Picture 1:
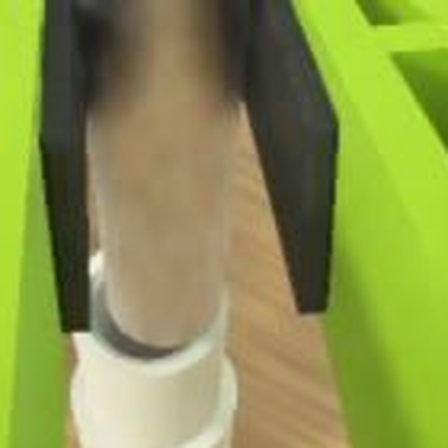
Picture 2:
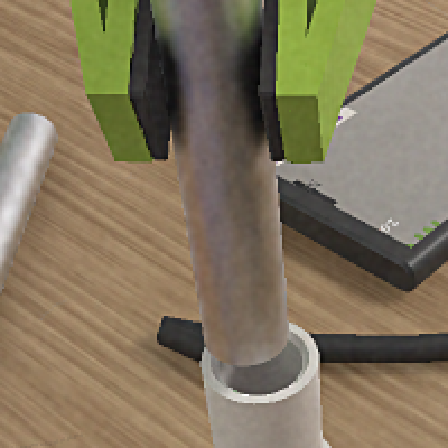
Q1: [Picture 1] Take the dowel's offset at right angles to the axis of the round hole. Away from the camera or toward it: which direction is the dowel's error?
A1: Toward the camera.

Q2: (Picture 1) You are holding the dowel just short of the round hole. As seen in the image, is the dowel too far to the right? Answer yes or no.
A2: Yes

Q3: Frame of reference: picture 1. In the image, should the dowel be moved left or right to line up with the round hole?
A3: Left
